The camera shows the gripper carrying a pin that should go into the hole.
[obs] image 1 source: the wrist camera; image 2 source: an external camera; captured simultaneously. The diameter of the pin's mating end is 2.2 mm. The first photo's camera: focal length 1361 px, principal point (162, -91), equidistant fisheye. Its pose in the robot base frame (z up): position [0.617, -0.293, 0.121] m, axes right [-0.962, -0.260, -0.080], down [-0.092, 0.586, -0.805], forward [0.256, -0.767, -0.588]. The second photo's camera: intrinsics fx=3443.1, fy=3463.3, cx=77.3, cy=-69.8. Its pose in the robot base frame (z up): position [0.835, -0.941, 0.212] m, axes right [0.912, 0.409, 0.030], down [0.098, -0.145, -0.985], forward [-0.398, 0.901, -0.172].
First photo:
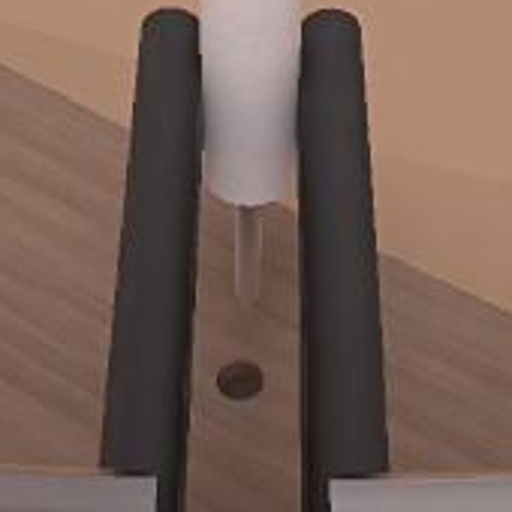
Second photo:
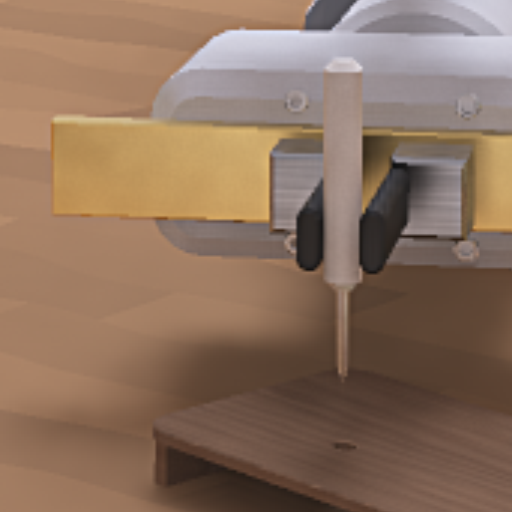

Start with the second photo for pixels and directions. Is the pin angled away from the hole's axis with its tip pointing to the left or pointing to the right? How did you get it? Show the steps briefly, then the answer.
Tip at (342, 381)
50 mm back along its center line: (343, 112)
If it were straight, that would be at (354, 114)
The difference has a component of 11.4 px to the left
At about 5.53 px/mm, that's 11.4 / 5.53 = 2.1 mm
Its upper end leans asin(2.1 / 50) = 2° that way, so its tip points to the right
Answer: Right
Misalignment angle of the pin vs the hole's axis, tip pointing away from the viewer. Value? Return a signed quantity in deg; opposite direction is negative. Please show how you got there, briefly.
If it were straight, the pin would be seen about 73° from end-on
It's seen about 75° from end-on
Its upper end leans 75 - 73 = 2° away from the viewer, so its tip points toward the viewer
Answer: -2
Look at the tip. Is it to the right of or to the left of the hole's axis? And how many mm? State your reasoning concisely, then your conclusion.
Tip at (342, 381), hole at (344, 445)
Gap along the axis ≈ 11.8 mm
Pushed straight in, it lands at (339, 443)
Its miss has a component of 5.1 px to the left
Scale that way ≈ 5.45 px/mm
Offset = 5.1 / 5.45 = 0.9 mm
Answer: Left, 0.9 mm
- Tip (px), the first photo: (247, 312)
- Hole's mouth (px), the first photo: (240, 379)
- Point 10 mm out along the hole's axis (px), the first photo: (236, 317)
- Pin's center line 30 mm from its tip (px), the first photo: (250, 70)
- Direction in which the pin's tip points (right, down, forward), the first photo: [0.04, 0.79, 0.61]
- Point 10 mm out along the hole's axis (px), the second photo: (347, 392)
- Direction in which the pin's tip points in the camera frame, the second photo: [0.01, 0.99, 0.13]
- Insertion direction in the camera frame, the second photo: [-0.03, 0.98, 0.17]
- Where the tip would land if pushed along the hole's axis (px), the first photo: (251, 385)
